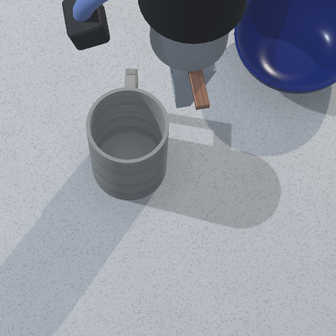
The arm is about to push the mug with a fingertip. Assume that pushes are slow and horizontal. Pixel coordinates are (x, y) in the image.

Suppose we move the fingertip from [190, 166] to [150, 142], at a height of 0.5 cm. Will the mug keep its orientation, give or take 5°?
No
